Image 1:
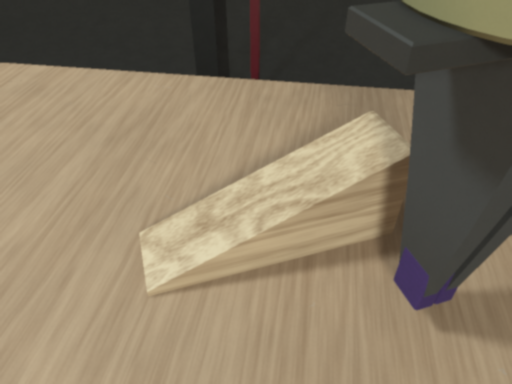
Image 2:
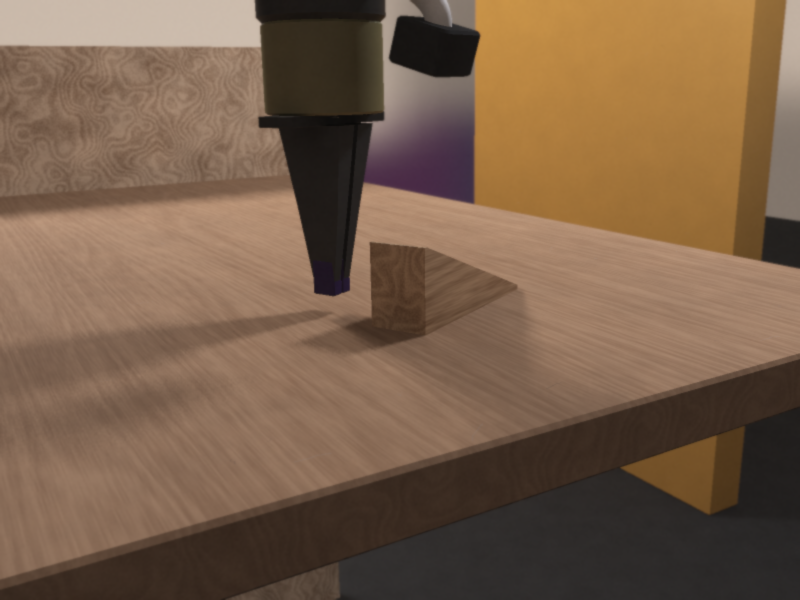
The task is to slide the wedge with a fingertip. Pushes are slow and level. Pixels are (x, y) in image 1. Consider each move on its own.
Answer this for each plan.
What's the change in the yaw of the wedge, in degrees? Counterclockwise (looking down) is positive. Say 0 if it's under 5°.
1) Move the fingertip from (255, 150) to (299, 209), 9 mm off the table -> 0
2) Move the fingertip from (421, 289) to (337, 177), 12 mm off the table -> 40
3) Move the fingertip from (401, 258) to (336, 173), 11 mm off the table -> 44
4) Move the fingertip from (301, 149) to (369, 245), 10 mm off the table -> -48
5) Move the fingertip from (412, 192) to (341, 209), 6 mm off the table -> 0
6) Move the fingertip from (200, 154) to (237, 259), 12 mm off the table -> 42
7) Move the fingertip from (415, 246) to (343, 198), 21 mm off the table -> 14
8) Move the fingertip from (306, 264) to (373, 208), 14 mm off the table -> 13
